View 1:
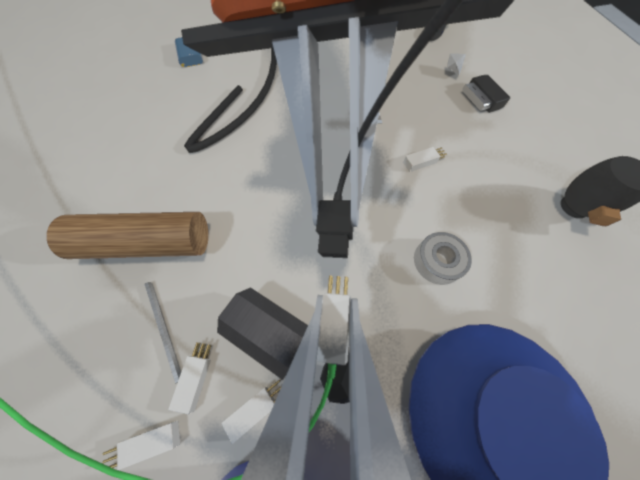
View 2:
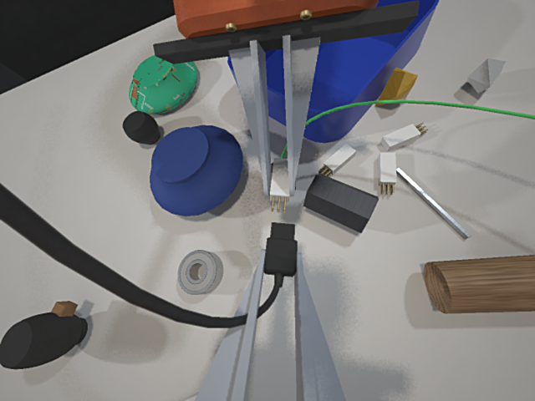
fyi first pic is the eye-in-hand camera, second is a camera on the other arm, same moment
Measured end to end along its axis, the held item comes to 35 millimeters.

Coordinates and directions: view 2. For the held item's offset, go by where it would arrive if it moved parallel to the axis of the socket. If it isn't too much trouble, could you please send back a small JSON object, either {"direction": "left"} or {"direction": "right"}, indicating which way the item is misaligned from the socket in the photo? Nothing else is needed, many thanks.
{"direction": "left"}
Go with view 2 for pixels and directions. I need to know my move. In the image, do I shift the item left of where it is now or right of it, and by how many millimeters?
Right of it, 3.3 mm
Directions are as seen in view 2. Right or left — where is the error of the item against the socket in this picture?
Left
